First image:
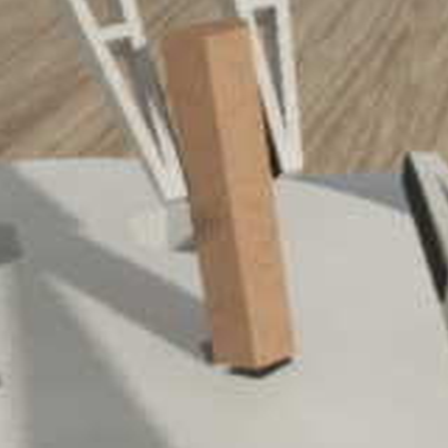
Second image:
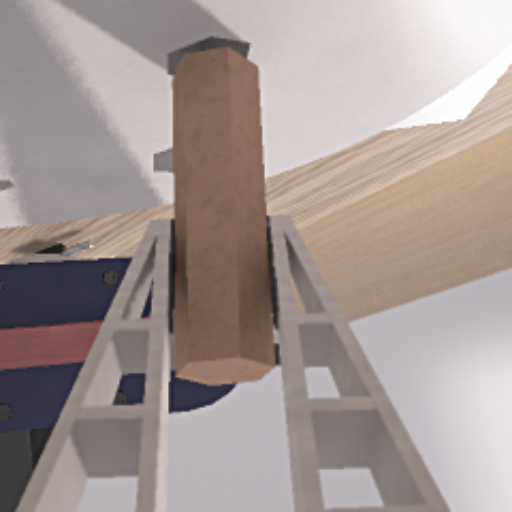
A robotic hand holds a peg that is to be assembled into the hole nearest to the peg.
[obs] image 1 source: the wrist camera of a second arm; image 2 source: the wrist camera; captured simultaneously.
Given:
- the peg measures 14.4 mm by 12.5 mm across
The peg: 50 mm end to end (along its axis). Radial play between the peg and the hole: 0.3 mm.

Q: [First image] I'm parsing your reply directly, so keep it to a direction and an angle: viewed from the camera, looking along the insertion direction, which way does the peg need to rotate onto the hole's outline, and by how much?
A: counterclockwise 14°
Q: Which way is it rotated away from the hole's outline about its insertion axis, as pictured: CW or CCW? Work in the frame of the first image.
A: CW
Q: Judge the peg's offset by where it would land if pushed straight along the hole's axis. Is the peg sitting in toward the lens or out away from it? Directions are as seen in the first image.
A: in
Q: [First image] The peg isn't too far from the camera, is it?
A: No, it isn't.
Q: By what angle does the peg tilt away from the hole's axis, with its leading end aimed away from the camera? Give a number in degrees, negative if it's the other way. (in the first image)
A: -7
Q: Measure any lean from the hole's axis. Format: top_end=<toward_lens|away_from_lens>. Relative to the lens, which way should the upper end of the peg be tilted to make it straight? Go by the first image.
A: top_end=toward_lens
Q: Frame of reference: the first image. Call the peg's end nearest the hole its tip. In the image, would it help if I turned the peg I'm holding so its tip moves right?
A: No
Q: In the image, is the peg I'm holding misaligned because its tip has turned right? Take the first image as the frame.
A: Yes
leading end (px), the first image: [254, 348]
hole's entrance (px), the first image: [245, 353]
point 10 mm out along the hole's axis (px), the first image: [249, 297]
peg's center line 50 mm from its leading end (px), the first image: [204, 29]
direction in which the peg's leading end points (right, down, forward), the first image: [0.16, 0.93, 0.32]
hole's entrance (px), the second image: [208, 59]
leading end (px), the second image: [214, 73]
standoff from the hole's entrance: 1.8 mm
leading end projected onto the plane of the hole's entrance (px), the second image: [213, 63]
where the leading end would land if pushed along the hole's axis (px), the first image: [254, 358]
